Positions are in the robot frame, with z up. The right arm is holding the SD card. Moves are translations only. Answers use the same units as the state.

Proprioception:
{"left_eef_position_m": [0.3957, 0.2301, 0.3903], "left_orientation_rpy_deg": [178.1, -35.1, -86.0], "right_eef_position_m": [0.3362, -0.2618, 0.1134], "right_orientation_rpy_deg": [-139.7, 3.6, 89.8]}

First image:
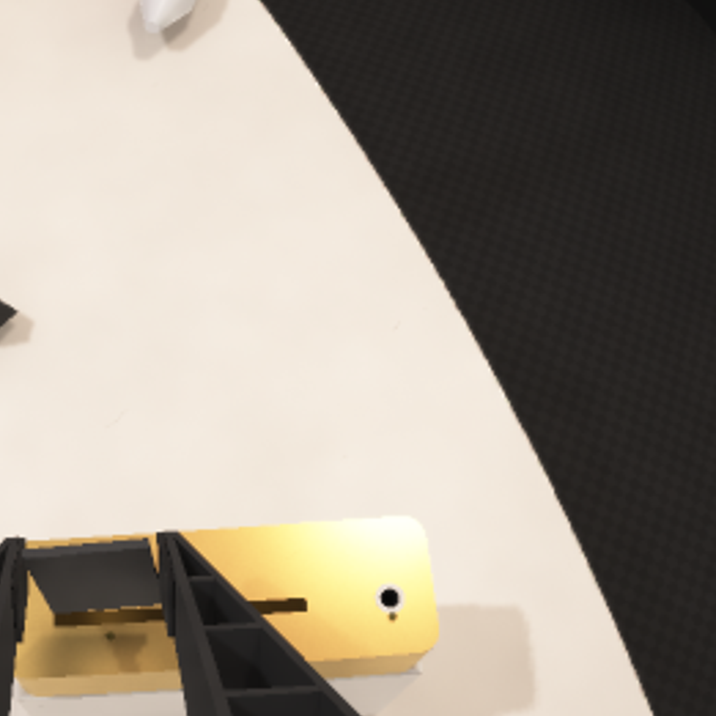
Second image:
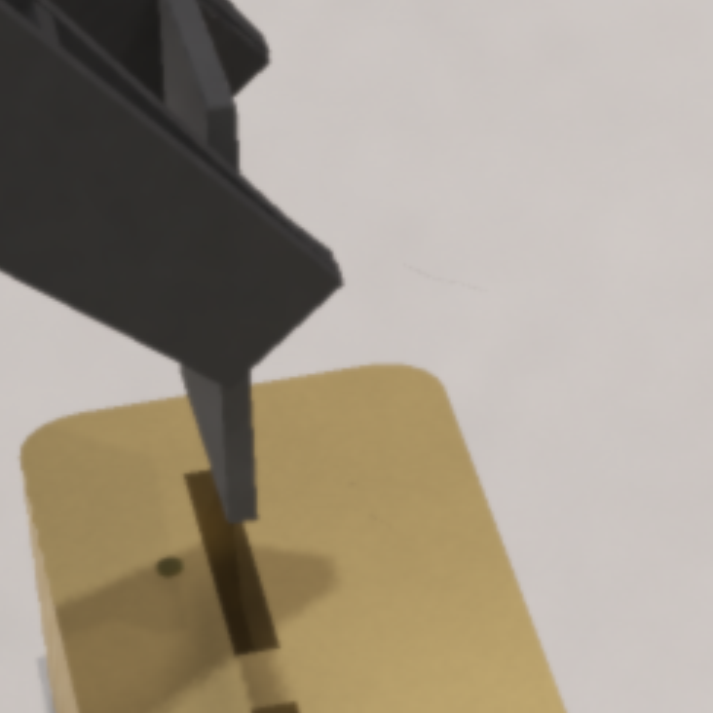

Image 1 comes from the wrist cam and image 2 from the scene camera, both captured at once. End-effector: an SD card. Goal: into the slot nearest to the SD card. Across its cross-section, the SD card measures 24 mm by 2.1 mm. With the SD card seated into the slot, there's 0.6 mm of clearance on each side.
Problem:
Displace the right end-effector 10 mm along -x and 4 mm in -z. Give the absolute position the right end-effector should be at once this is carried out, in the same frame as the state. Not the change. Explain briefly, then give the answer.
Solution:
Now at [0.3362, -0.2618, 0.1134]
Move by [-0.0100, 0.0000, -0.0040]
x: 0.3362 - 0.0100 = 0.3262
y: -0.2618 + 0.0000 = -0.2618
z: 0.1134 - 0.0040 = 0.1094
=> [0.3262, -0.2618, 0.1094]
